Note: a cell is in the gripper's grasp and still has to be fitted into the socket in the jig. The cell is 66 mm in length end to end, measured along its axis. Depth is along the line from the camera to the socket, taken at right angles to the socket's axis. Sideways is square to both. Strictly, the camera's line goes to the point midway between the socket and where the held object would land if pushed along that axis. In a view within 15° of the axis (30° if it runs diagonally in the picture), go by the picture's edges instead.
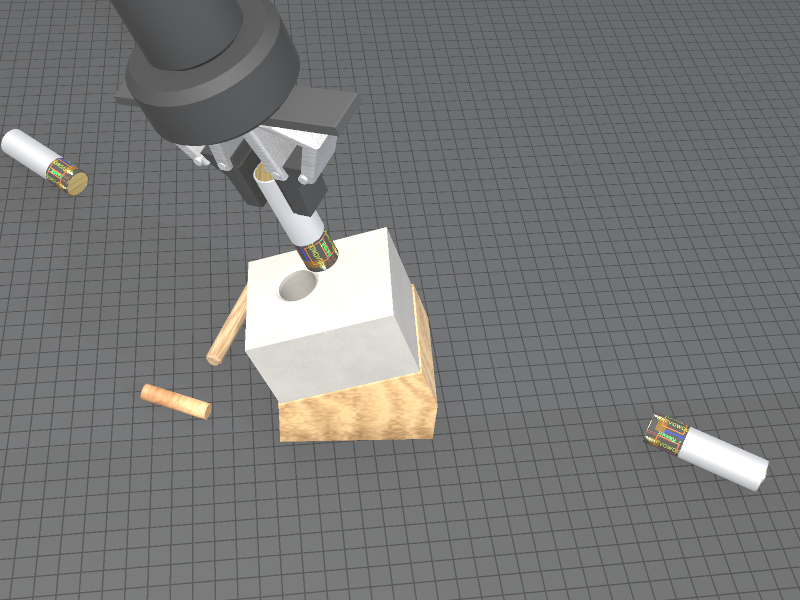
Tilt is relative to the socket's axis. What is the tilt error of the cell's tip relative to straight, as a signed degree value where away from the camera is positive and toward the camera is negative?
-2°
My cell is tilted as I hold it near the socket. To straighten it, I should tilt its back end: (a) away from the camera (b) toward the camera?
b
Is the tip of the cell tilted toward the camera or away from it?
toward
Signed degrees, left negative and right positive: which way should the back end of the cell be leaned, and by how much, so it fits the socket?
+2°
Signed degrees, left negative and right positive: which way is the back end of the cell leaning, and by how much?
-2°
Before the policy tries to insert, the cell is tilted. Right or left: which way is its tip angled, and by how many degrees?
Right, 2 degrees
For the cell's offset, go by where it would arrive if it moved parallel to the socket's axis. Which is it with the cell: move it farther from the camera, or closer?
Move it closer to the camera, 6.0 mm.
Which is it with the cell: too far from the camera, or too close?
Too far from the camera, 6.0 mm.
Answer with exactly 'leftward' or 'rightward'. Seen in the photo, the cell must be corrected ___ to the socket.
leftward
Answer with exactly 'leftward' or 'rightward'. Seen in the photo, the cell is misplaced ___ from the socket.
rightward
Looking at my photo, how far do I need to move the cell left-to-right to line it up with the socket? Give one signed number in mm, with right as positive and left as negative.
-17.6 mm
